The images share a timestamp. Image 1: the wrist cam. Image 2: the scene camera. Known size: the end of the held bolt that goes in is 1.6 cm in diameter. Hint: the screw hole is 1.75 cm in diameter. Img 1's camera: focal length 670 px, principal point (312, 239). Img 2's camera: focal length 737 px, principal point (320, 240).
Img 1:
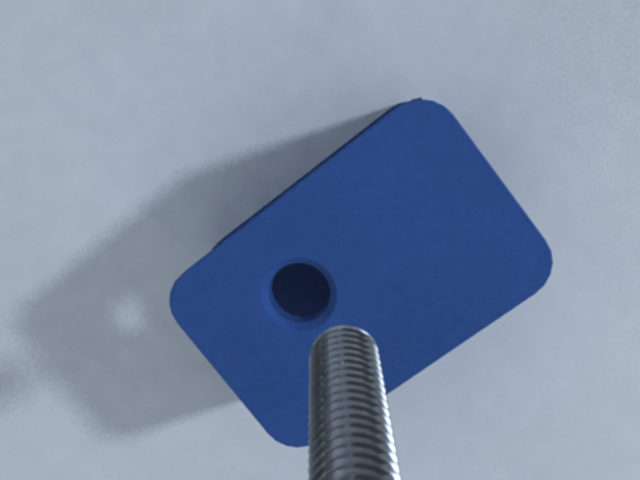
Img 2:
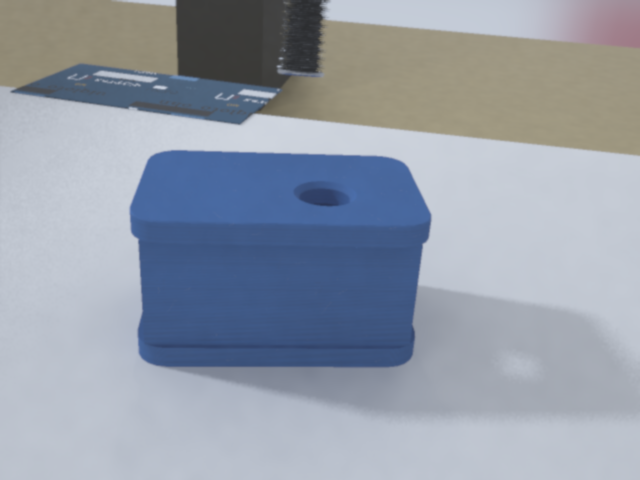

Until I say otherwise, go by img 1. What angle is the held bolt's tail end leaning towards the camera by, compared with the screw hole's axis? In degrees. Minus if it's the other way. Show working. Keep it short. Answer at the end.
If it were straight, the held bolt would be seen about 21° from end-on
It's seen about 31° from end-on
Its tail end leans 31 - 21 = 10° further from the camera, so its tip points nearer to the camera
So: -10
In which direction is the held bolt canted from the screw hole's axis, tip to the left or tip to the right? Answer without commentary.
Left
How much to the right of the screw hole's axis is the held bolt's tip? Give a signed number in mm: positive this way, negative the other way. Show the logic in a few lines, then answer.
Tip at (344, 354), screw hole at (298, 294)
Gap along the axis ≈ 37.2 mm
Pushed straight in, it lands at (349, 306)
Its miss has a component of 51.8 px to the right
Scale that way ≈ 3.57 px/mm
Offset = 51.8 / 3.57 = 14.5 mm
So: 14.5
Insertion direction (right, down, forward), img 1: [0.08, -0.19, 0.98]
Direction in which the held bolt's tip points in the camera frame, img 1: [0.00, -0.37, 0.93]
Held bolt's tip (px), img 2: (300, 74)
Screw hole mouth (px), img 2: (325, 193)
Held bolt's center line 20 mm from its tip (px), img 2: (305, 11)
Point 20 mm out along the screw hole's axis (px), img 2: (328, 136)
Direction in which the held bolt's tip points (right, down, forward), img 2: [-0.09, 0.96, 0.26]
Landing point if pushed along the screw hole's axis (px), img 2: (296, 180)
